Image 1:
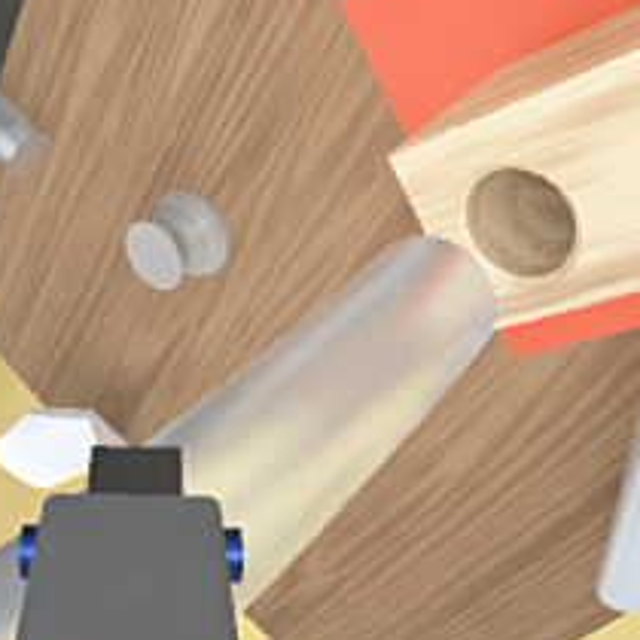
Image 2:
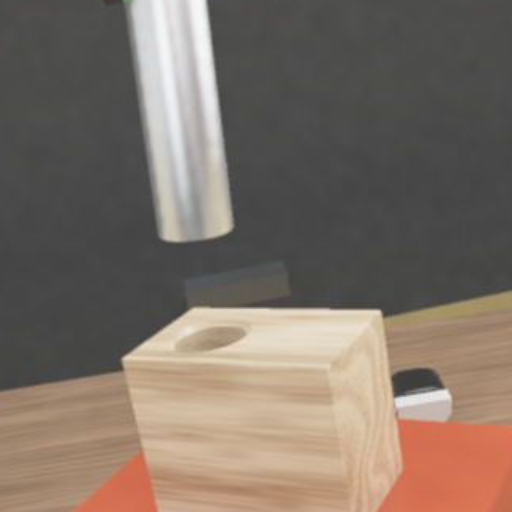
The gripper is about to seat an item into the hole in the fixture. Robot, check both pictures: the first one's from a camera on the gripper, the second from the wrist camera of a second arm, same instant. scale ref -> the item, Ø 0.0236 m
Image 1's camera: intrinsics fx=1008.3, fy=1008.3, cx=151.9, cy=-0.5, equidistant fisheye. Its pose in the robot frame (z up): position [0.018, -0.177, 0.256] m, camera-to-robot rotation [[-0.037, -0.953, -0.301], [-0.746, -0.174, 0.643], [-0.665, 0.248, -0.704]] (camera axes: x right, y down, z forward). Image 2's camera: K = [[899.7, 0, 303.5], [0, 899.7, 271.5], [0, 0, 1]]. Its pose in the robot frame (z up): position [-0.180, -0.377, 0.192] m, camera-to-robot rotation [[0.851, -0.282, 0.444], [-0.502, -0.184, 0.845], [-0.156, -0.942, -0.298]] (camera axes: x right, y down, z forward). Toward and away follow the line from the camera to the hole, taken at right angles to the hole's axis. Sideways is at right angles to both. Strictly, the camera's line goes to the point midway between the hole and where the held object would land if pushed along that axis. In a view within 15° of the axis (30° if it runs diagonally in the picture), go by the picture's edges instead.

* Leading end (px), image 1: (432, 298)
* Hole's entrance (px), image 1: (515, 228)
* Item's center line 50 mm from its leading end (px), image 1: (267, 459)
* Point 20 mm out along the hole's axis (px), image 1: (472, 275)
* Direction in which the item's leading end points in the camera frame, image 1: [0.64, -0.20, 0.74]
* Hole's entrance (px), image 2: (209, 335)
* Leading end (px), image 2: (196, 230)
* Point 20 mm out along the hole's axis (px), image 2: (197, 277)
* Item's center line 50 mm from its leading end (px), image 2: (174, 69)
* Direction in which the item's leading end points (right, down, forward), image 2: [0.09, 0.95, 0.31]
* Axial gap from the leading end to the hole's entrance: 34.6 mm
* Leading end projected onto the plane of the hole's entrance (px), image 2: (216, 331)
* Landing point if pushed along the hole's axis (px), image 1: (513, 214)
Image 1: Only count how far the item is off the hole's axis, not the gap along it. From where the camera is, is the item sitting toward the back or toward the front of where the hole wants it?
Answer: front
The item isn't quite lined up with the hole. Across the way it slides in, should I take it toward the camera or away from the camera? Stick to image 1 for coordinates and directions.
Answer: away
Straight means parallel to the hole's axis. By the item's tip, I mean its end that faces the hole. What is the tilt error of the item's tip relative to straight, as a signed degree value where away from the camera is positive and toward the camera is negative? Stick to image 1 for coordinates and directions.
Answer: +3.7°
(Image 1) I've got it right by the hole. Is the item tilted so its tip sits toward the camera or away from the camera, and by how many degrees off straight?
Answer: Tip away from the camera, 3.7°
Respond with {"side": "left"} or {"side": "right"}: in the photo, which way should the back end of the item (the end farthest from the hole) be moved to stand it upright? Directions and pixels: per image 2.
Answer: {"side": "left"}
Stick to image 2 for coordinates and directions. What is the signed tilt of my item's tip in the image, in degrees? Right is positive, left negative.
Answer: -3.6°
